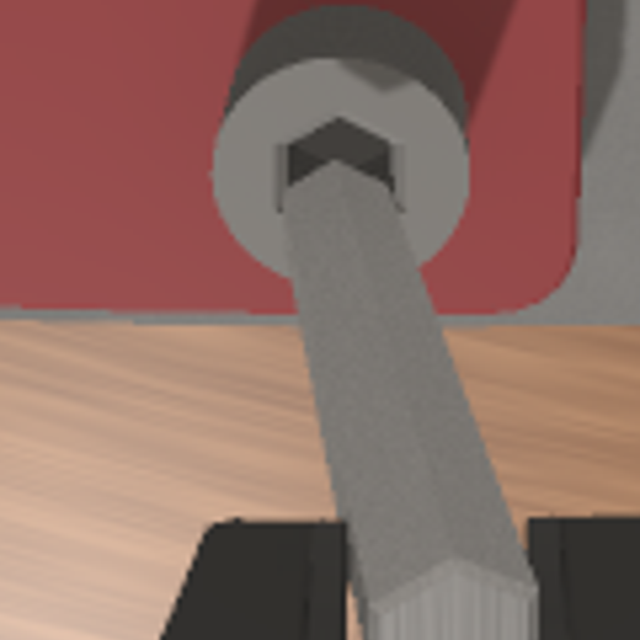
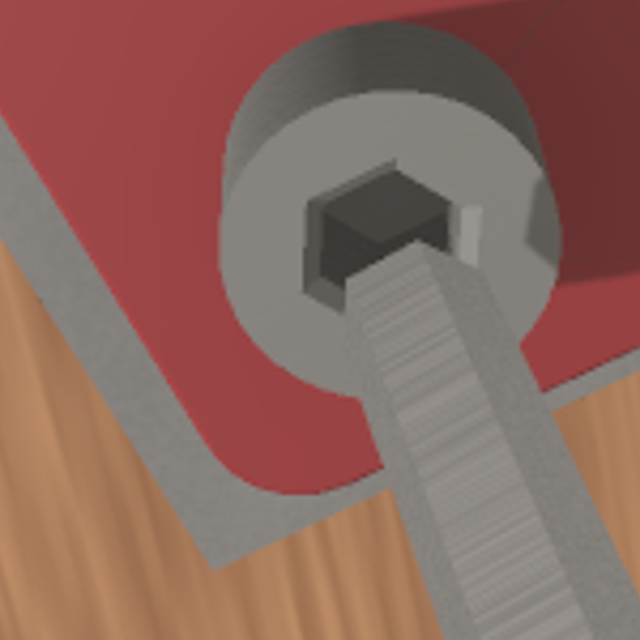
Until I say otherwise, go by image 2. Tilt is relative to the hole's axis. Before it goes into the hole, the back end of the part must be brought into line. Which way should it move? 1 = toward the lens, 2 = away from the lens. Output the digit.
1

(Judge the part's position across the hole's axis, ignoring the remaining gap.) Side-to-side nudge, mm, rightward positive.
-0.8 mm

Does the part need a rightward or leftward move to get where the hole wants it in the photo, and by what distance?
Leftward, 0.8 mm

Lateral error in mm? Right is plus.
0.8 mm

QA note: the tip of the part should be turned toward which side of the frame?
Right

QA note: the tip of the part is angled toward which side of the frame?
Left

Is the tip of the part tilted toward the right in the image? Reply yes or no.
no
